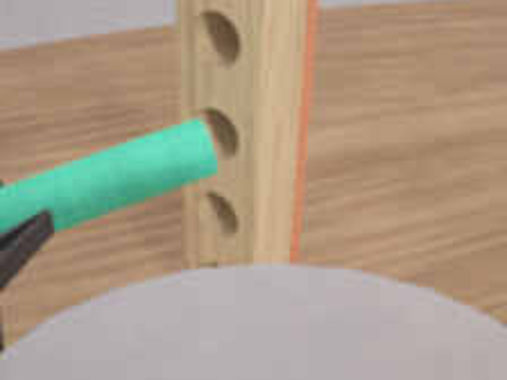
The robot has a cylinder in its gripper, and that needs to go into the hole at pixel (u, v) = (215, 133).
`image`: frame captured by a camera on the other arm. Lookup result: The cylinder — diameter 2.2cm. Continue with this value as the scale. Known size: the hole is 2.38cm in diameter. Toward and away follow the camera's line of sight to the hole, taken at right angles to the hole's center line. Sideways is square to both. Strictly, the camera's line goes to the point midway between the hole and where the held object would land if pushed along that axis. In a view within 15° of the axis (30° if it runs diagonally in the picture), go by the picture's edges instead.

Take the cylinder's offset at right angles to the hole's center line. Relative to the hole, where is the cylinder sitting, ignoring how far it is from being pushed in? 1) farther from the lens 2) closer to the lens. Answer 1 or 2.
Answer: 2

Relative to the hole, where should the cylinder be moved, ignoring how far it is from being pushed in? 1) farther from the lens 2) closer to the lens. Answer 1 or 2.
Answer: 1

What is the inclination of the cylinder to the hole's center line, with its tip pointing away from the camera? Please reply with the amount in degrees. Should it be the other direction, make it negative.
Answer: -30

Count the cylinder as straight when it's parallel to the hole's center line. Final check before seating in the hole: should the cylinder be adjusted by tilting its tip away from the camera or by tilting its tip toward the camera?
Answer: It should be adjusted by tilting its tip 30° away from the camera.
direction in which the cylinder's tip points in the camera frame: [0.91, -0.34, 0.24]
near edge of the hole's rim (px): [232, 122]
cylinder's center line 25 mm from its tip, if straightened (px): [161, 177]

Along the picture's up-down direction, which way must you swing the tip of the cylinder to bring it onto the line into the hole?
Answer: Upward

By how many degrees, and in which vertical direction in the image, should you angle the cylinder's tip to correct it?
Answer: 15° up
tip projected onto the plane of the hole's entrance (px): [245, 119]
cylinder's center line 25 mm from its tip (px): [143, 168]
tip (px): [206, 146]
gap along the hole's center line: 24.6 mm
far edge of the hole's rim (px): [200, 144]
